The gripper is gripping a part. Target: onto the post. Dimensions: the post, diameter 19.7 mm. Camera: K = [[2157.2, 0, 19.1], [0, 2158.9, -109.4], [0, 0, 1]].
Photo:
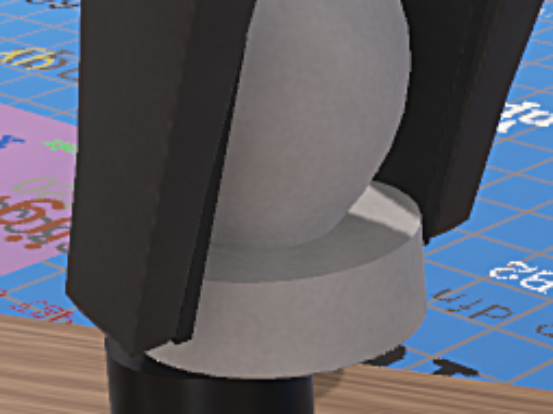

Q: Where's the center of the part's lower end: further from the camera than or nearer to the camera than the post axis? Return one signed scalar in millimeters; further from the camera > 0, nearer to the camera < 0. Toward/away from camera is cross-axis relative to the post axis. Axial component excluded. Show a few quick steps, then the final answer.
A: Bottom at [273, 313], post at [206, 335]
Gap along the axis ≈ 2.5 mm
Pushed straight on, it lands at [275, 339]
Its miss has a component of 6.9 px nearer to the camera
Scale that way ≈ 4.27 px/mm
Offset = 6.9 / 4.27 = 1.6 mm
=> -1.6
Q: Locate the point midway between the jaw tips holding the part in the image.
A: [273, 267]
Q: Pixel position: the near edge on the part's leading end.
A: [281, 379]
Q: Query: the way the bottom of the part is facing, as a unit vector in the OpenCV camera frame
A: [0.10, 0.97, 0.21]
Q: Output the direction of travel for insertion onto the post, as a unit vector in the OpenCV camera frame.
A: [0.09, 0.98, 0.20]
